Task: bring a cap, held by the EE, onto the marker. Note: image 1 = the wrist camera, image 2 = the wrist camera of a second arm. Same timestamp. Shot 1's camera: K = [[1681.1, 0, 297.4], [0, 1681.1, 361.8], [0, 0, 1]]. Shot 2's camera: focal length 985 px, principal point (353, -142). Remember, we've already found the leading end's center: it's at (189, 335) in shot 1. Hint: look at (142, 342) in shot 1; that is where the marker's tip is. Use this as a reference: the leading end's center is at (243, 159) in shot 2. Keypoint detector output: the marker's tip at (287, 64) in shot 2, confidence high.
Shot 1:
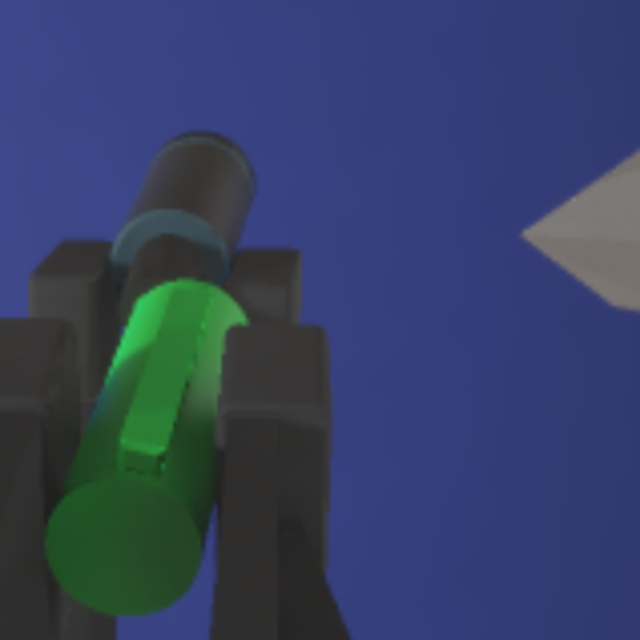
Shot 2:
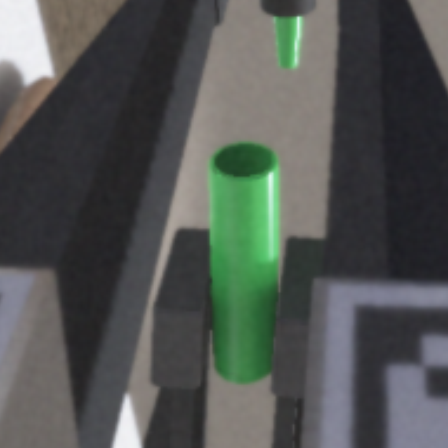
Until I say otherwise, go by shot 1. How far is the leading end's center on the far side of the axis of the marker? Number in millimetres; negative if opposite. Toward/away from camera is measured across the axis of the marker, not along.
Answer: -13.1
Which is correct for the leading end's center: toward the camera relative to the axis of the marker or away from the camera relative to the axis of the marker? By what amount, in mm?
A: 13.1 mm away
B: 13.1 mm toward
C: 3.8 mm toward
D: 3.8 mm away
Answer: B
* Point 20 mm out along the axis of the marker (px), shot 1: (113, 419)
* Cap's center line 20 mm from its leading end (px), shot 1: (161, 426)
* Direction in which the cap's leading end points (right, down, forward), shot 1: [0.06, -0.39, 0.92]
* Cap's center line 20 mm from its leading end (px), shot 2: (244, 260)
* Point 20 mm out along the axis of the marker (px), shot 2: (287, 180)
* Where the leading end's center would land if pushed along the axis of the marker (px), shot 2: (242, 29)
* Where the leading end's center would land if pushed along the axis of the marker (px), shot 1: (215, 251)
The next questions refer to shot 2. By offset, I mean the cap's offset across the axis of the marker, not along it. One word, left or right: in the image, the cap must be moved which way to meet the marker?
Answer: right
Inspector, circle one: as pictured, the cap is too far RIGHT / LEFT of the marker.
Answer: Left
